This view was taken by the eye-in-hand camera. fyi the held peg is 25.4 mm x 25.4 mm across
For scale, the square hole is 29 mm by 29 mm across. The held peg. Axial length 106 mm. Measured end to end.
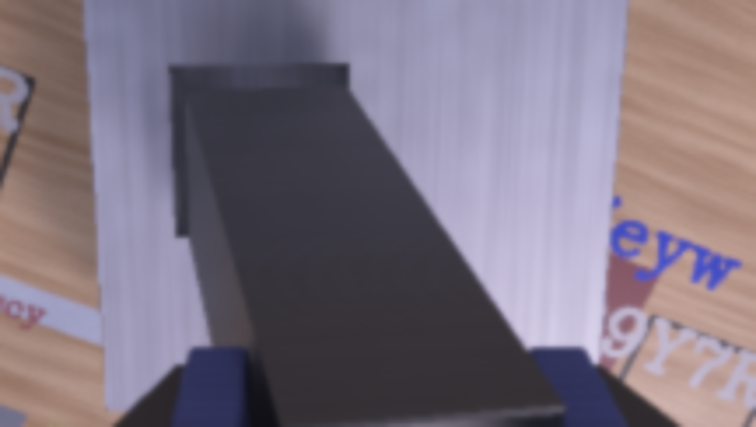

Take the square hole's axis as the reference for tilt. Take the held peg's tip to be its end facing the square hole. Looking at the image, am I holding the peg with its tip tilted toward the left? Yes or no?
Yes
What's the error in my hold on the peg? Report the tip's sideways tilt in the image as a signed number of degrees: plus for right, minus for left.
-8°
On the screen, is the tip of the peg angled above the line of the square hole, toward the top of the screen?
Yes
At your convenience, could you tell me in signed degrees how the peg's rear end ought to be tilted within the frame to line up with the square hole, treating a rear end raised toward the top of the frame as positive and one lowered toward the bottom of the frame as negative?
+5°
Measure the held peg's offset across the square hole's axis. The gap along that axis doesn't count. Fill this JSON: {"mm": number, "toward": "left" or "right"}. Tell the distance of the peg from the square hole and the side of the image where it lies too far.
{"mm": 1.0, "toward": "right"}
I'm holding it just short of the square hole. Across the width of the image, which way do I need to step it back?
To the left.
